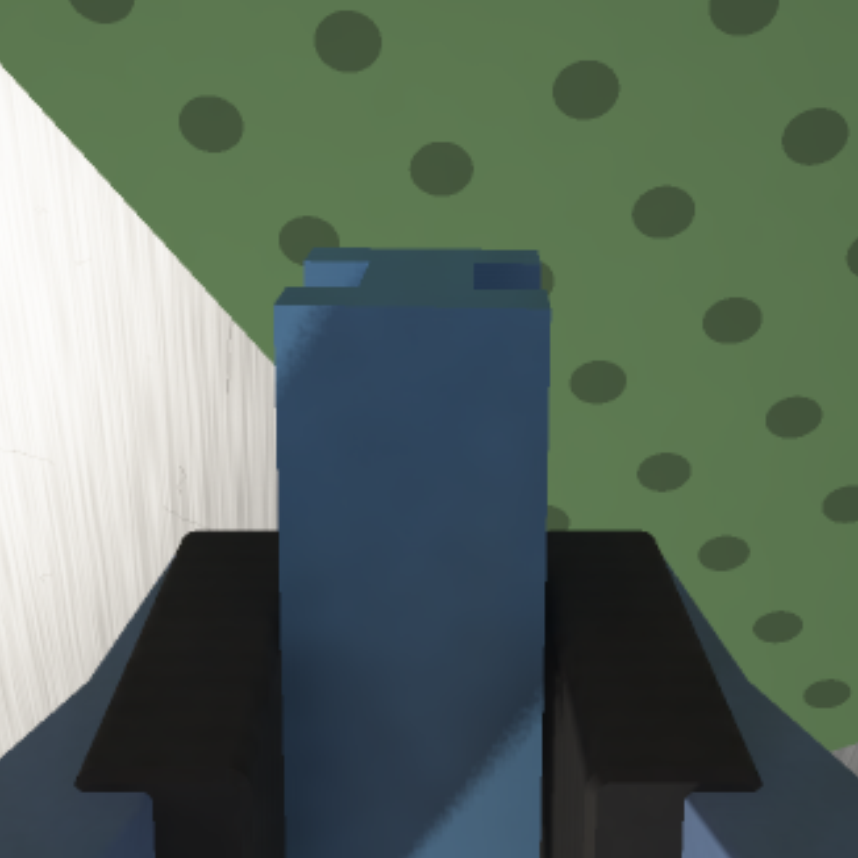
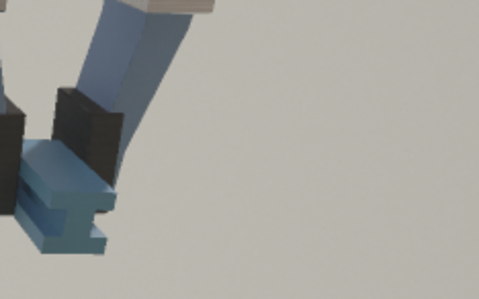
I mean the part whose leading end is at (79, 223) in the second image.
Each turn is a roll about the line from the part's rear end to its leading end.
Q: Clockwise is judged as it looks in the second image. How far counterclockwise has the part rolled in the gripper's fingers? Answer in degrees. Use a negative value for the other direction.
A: -3
